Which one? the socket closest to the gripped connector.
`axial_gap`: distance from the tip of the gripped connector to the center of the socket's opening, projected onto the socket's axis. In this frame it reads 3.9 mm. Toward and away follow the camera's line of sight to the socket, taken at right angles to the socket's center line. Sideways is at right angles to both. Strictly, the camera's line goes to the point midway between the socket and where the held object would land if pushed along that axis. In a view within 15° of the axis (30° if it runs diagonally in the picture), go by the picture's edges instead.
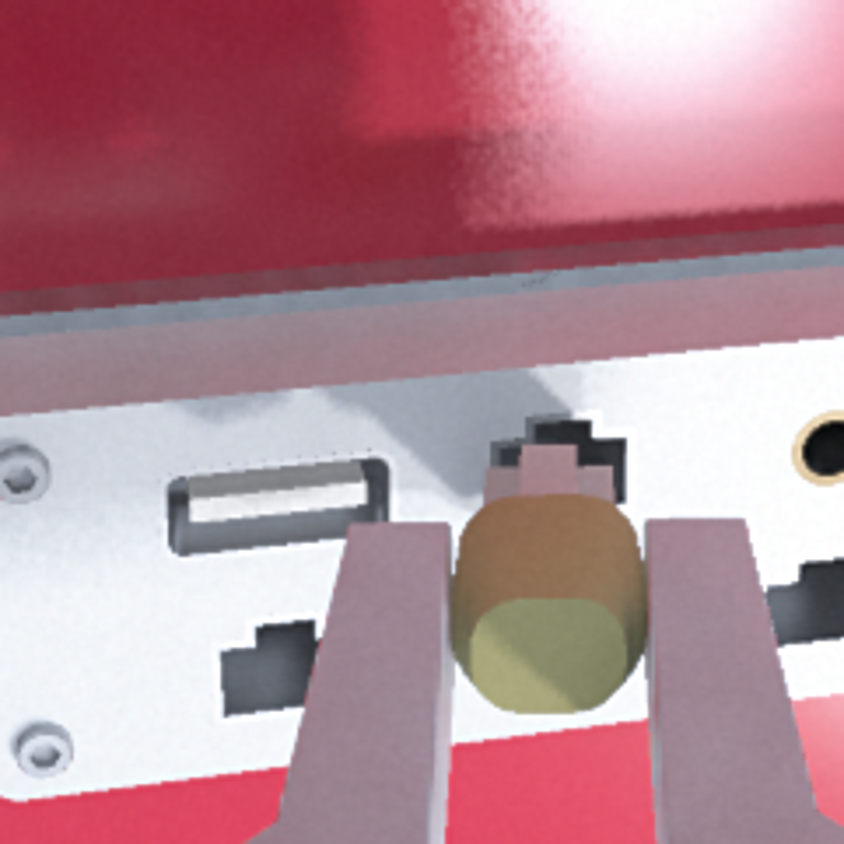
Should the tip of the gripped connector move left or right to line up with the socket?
Right

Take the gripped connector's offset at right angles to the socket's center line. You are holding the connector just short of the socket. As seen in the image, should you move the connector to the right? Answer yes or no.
Yes

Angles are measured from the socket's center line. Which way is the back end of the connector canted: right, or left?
It's canted left.

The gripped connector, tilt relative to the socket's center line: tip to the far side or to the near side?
Far side

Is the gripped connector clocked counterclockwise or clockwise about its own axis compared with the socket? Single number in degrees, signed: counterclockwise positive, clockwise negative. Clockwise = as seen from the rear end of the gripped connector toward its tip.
0

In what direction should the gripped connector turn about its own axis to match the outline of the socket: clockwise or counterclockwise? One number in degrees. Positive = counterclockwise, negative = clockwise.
0

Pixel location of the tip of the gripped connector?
(549, 500)

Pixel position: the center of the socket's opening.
(563, 476)

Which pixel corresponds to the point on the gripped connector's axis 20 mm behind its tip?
(548, 583)

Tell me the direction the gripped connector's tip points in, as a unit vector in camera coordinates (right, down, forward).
[-0.03, -0.19, 0.98]

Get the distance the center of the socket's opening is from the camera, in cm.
21.2 cm

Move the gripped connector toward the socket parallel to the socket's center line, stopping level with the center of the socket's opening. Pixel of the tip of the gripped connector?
(541, 480)

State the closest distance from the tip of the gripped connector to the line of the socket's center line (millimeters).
2 mm
